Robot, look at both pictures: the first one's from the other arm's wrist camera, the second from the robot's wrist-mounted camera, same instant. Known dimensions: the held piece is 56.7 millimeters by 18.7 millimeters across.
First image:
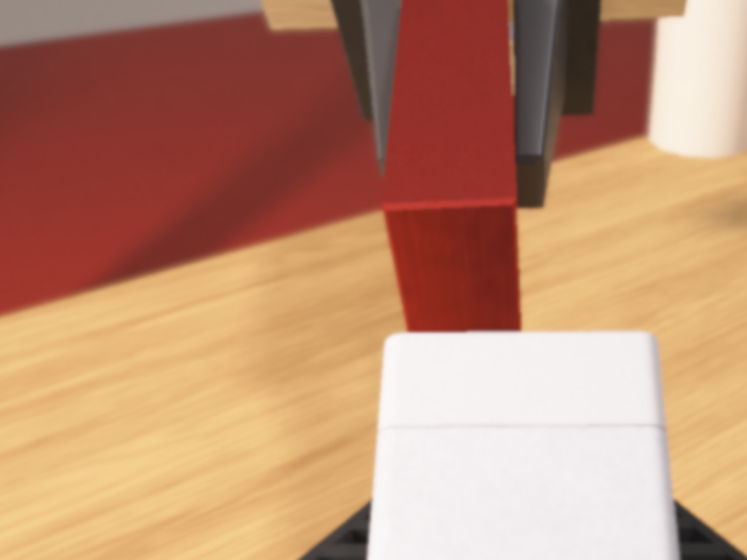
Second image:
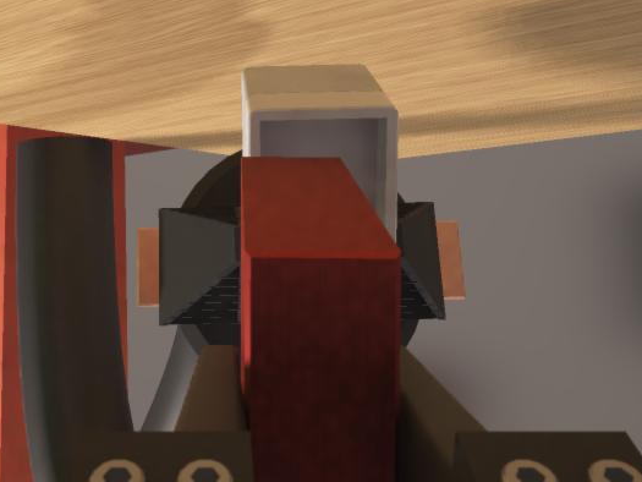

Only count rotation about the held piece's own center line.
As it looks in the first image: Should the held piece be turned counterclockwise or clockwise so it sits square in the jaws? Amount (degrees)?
0°
